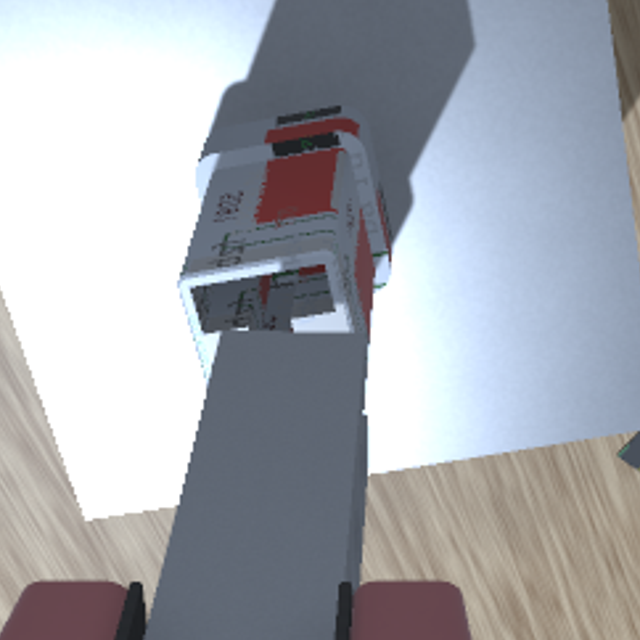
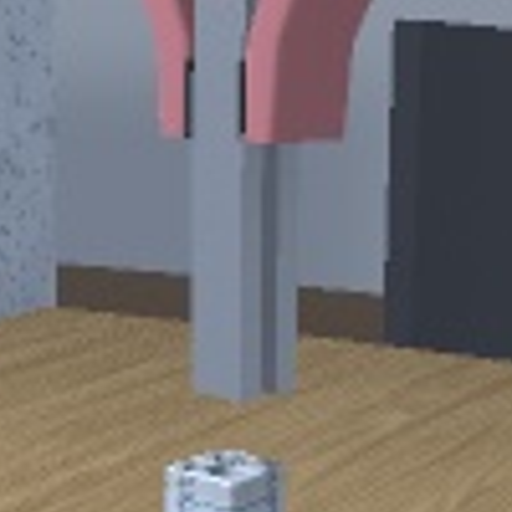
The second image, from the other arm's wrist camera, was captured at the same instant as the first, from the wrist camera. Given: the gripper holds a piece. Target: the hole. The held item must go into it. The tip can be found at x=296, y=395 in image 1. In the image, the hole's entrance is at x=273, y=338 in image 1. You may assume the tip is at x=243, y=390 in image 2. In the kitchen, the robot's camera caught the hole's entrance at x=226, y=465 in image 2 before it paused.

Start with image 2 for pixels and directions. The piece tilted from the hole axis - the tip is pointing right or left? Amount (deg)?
0°
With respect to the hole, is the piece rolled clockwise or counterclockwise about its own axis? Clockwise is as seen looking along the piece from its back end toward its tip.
Clockwise
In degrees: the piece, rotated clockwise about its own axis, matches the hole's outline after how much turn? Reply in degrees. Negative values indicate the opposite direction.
-11
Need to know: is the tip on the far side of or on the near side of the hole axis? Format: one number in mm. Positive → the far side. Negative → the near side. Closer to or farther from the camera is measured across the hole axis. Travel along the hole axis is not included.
-2.1
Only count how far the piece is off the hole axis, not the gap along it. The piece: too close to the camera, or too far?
Too close
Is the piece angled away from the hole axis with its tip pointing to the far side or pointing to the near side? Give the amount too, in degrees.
0°
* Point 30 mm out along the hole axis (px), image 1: x=246, y=477
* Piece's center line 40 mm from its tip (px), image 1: x=261, y=626
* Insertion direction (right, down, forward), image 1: [0.00, -0.57, 0.82]
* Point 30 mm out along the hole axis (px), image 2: x=226, y=317
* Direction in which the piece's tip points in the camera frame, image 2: [-0.03, 0.94, 0.34]
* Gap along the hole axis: 15.8 mm
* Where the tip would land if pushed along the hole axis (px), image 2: x=243, y=467
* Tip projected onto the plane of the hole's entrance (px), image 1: x=307, y=328
